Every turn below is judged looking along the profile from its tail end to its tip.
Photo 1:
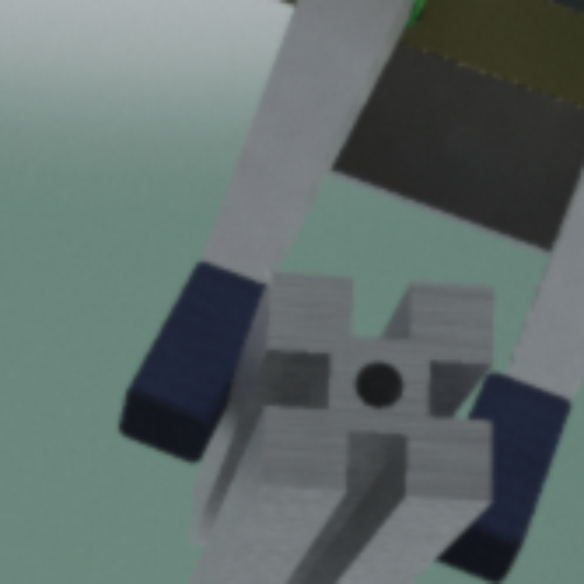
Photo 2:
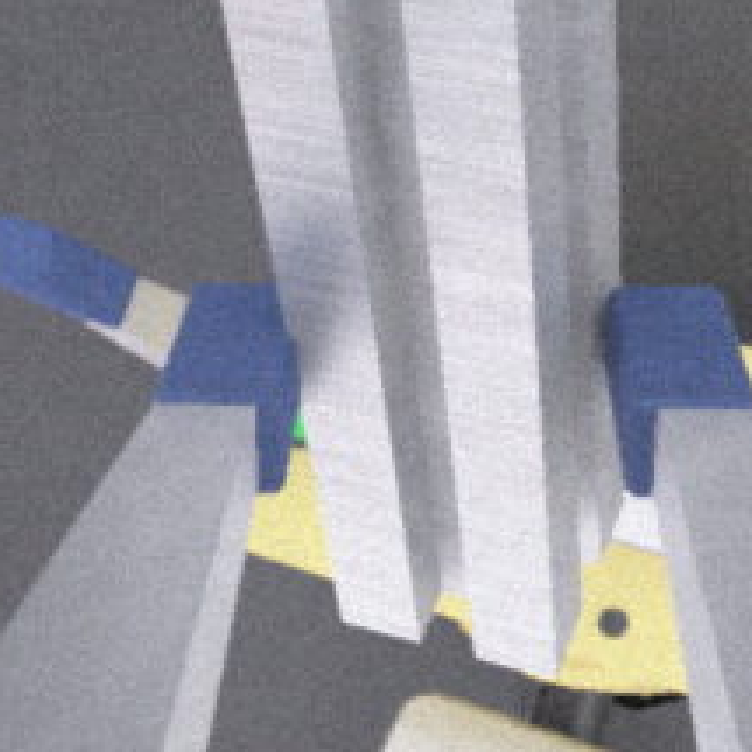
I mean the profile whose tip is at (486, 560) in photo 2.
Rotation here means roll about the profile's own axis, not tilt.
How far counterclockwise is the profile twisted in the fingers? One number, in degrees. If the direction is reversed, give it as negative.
-20
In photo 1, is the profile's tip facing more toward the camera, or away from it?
toward
